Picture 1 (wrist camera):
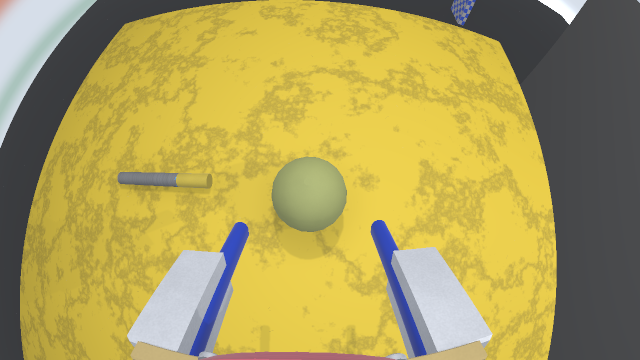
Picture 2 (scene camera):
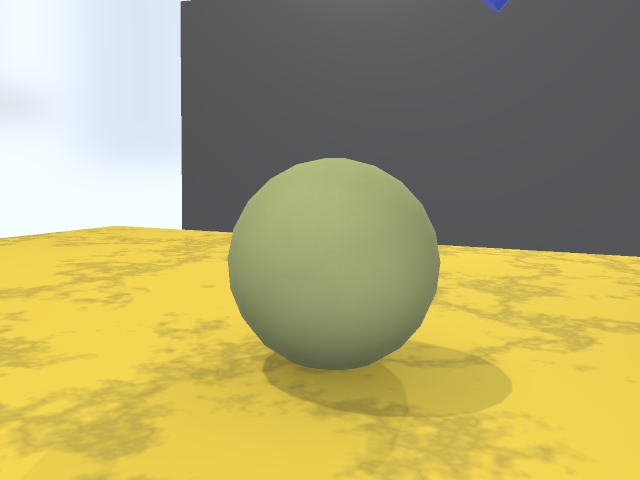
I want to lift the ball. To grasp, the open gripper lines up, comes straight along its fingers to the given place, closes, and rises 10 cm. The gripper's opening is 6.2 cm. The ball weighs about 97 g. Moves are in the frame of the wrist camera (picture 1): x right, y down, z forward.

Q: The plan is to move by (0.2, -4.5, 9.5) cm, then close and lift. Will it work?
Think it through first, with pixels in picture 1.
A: Open fingertips: (280, 157) and (351, 156)
Their height above the table: 5.1 cm
Way in: clear.
The fingers overlap it by 2.4 cm from their tips.
They meet a corner or a slope.
That's too steep for friction to hold.
Answer: No.

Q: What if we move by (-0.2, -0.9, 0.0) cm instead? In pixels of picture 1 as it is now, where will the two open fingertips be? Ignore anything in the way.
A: (245, 212) and (367, 210)

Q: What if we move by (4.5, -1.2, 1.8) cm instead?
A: (336, 204) and (435, 200)

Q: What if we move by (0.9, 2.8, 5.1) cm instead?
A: (281, 254) and (367, 252)

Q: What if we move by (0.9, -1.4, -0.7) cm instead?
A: (262, 204) and (392, 202)

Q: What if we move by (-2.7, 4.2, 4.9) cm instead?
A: (235, 269) and (318, 271)

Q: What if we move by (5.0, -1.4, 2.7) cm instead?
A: (342, 198) and (435, 195)

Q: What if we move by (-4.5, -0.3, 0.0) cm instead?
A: (174, 220) and (280, 223)

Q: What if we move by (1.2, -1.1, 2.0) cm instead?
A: (277, 205) and (383, 203)
